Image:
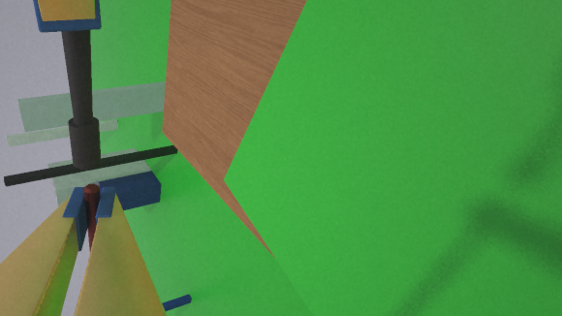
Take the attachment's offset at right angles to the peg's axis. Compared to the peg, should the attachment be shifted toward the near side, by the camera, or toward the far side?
Toward the near side, 1.9 mm.
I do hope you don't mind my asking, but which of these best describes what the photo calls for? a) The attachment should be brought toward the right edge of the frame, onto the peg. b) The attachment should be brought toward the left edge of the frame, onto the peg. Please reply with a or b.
a
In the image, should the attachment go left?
No
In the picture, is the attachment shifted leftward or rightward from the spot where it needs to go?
It's shifted leftward.
